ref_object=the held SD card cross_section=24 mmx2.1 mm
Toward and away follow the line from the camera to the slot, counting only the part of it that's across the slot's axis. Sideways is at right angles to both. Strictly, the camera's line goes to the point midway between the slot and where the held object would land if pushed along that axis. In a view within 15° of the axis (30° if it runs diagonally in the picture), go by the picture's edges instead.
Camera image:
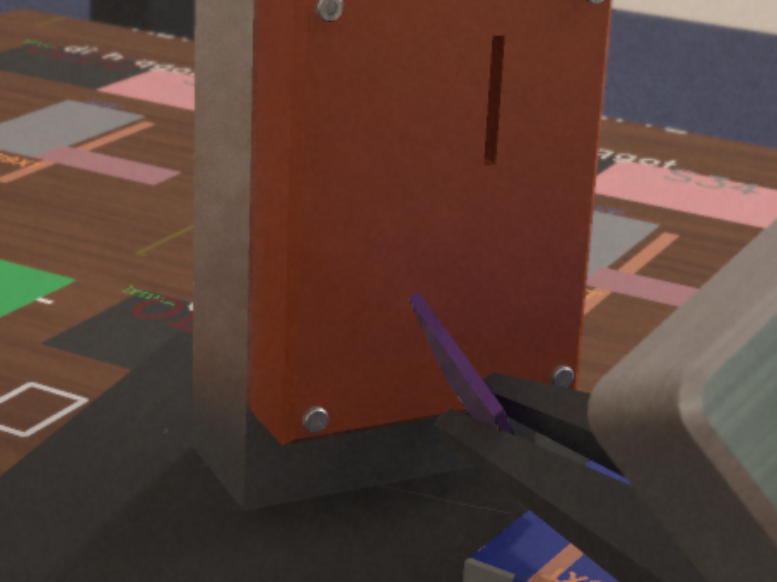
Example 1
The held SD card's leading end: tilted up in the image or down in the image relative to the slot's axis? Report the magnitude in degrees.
Up, 12 degrees
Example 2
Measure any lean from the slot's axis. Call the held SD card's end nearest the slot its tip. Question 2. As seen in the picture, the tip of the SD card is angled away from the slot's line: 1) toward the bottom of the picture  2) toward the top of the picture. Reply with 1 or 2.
2
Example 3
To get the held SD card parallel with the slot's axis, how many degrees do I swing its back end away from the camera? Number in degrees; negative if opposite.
-10
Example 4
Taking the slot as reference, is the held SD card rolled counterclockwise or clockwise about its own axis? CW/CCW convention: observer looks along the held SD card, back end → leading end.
Counterclockwise
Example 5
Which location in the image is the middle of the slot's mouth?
[494, 101]
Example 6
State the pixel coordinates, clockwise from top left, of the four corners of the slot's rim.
[492, 36], [504, 35], [495, 164], [483, 166]
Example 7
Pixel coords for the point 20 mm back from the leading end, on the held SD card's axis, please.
[483, 409]
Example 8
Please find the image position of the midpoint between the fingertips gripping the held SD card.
[465, 405]
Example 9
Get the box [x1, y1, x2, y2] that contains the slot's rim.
[483, 35, 504, 166]
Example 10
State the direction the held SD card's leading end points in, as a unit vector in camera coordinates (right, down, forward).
[-0.42, -0.57, 0.70]
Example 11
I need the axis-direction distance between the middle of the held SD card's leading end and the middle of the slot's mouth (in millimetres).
18.0 mm
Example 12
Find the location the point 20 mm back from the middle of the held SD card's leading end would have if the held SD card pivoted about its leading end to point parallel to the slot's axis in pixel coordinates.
[487, 382]
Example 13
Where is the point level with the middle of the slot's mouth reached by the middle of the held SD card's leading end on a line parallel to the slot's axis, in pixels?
[387, 300]
